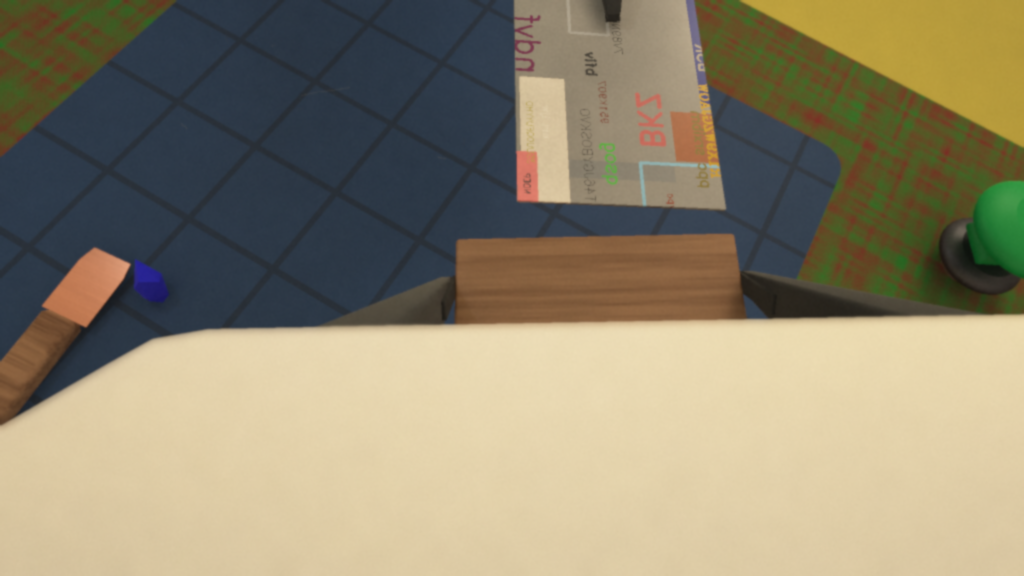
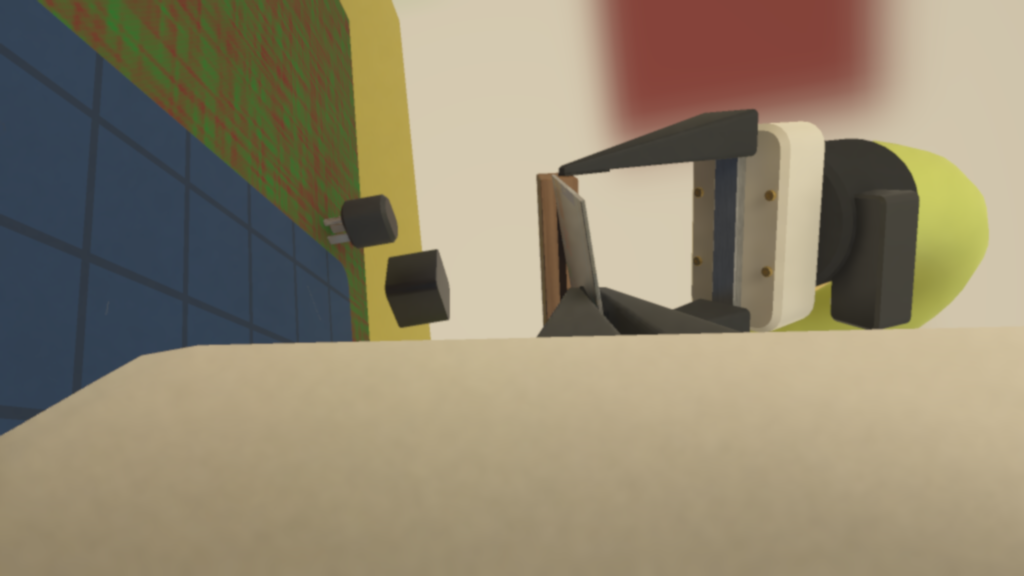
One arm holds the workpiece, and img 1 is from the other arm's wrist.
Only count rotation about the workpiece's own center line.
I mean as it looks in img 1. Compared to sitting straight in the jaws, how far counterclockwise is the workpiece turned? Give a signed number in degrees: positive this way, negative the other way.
-9
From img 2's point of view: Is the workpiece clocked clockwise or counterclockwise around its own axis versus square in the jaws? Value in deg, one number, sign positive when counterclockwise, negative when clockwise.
+9
